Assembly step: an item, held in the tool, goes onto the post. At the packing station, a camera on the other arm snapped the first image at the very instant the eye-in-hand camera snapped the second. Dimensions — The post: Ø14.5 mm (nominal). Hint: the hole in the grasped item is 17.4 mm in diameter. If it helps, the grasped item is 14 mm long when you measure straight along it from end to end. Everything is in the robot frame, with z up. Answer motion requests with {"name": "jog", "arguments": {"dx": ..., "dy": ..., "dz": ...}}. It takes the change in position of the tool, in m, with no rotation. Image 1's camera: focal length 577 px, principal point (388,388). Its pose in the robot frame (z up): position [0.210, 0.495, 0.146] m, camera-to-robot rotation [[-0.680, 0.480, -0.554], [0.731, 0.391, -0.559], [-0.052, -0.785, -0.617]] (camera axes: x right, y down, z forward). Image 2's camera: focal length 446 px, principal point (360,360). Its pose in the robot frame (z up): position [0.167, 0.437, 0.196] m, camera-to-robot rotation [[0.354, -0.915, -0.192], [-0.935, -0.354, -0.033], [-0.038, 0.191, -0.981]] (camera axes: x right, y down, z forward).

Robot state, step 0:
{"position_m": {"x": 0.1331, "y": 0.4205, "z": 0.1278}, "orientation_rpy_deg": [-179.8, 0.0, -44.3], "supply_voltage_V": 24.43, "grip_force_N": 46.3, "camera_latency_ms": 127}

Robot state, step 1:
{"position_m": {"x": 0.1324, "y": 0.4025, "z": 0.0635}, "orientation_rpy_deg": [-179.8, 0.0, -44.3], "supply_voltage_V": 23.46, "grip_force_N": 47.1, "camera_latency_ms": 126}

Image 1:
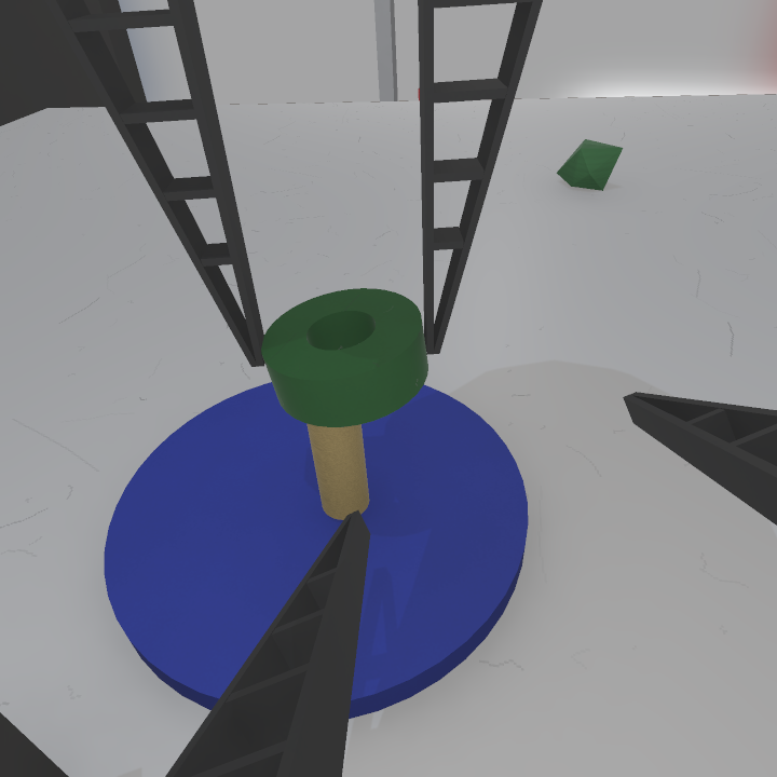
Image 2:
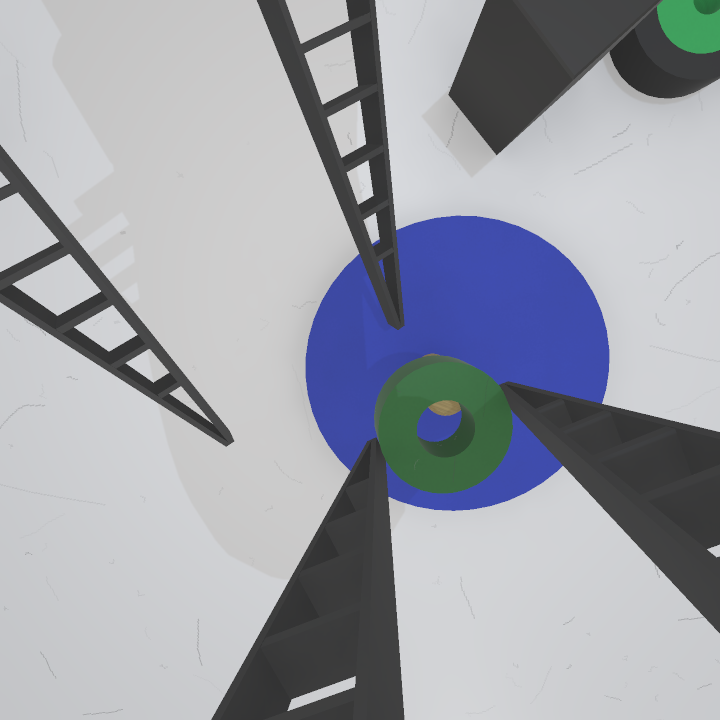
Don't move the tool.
{"name": "jog", "arguments": {"dx": 0.0000, "dy": 0.0000, "dz": 0.0000}}
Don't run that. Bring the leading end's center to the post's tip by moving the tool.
{"name": "jog", "arguments": {"dx": 0.0065, "dy": -0.0021, "dz": -0.0046}}
